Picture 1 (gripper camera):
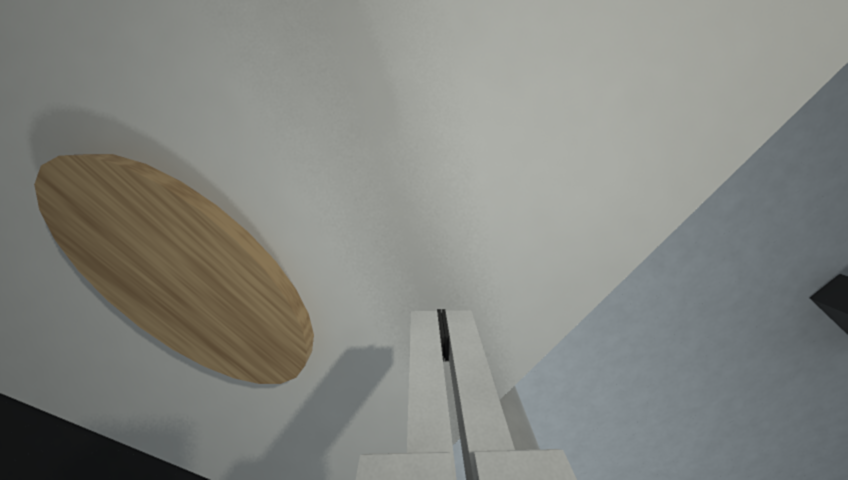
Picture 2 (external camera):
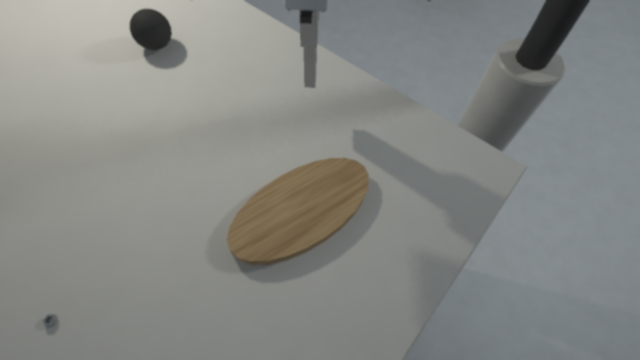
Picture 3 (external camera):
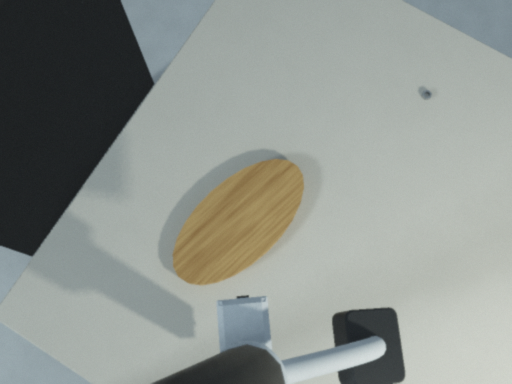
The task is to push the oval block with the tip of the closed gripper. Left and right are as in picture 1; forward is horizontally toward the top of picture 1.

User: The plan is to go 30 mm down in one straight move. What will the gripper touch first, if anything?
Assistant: Nothing
